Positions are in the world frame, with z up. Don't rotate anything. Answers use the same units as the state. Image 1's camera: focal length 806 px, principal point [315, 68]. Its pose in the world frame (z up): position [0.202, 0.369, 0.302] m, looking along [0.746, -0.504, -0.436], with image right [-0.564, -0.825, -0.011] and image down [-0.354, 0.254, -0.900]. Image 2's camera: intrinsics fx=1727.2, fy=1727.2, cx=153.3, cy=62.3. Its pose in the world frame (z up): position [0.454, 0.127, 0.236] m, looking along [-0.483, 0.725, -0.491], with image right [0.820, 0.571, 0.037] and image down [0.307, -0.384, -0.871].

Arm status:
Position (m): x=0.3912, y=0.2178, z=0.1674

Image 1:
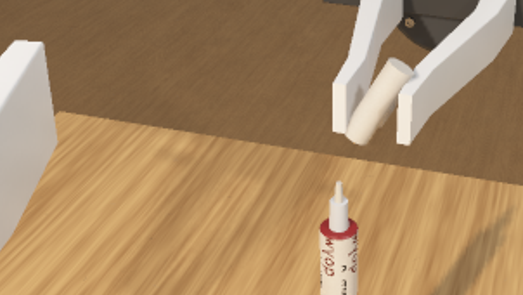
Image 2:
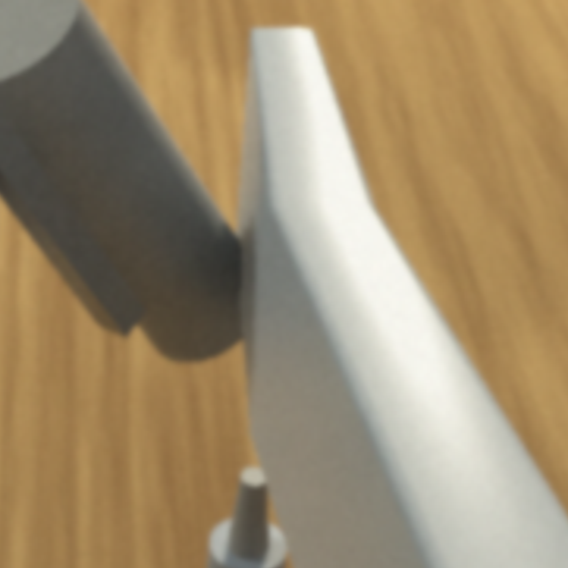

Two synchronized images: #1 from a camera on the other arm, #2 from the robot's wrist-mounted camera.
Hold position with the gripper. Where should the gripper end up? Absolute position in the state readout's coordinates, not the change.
x=0.3912, y=0.2178, z=0.1674
